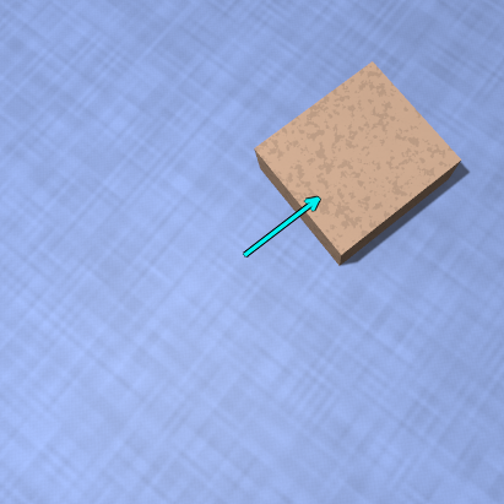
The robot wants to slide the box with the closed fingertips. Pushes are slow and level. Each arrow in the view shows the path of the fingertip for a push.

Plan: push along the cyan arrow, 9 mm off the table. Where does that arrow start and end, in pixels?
From (245, 254) to (317, 199)

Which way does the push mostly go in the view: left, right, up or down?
right

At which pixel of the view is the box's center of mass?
(355, 164)

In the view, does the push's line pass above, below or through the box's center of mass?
Through it

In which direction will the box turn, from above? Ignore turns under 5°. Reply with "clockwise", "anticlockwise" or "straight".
straight
